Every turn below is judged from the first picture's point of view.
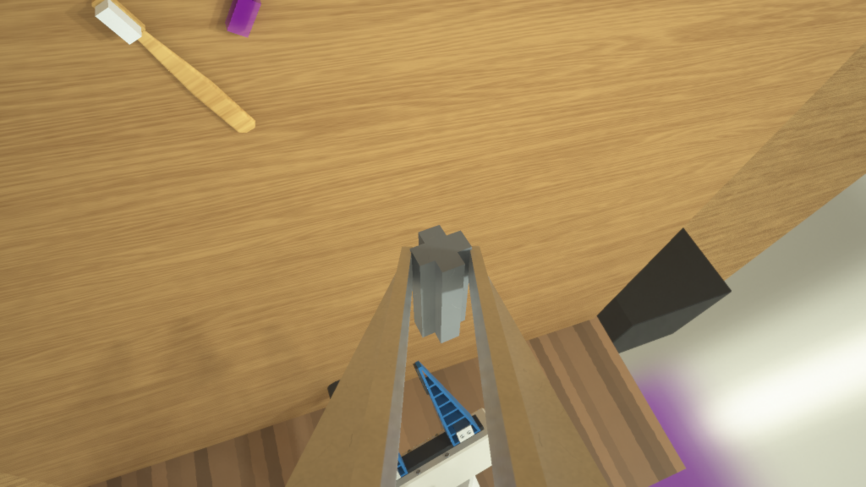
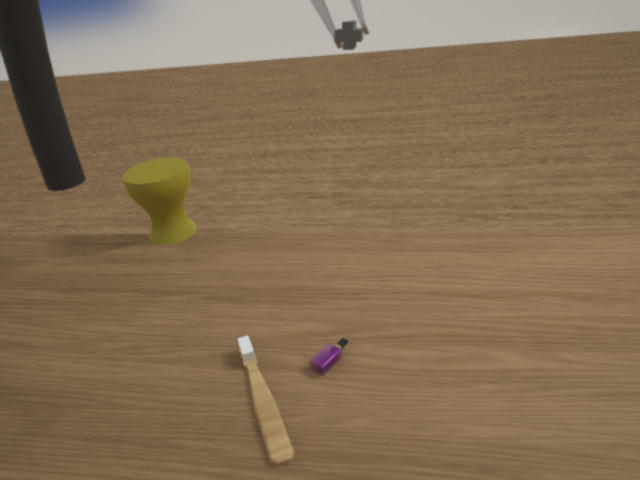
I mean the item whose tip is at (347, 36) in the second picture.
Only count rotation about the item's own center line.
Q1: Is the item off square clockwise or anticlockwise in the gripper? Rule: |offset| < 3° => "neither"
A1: anticlockwise
